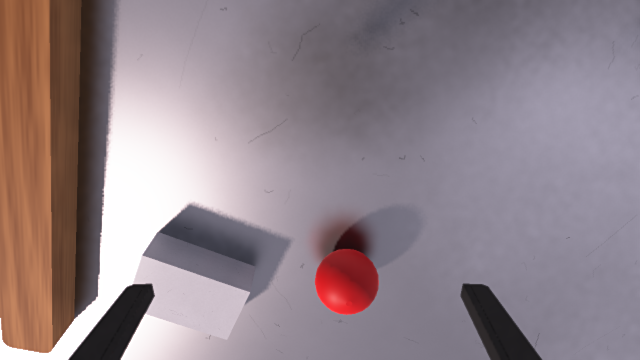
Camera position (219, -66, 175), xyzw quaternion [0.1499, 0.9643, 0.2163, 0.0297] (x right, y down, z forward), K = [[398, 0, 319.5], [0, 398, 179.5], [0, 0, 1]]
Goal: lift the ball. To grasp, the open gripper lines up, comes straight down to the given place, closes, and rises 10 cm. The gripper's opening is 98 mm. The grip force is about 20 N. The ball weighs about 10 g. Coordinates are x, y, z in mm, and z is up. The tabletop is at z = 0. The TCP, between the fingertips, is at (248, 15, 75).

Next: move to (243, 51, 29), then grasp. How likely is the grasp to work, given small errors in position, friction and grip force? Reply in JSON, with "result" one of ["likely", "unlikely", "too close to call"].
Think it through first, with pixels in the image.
Open fingertips: (237, 278) and (451, 278)
Their height above the table: 29 mm
Way in: clear.
Between the pads: nothing. They close 1 mm short of it.
Answer: {"result": "unlikely"}

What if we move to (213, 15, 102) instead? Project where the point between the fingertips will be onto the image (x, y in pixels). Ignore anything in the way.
(441, 329)
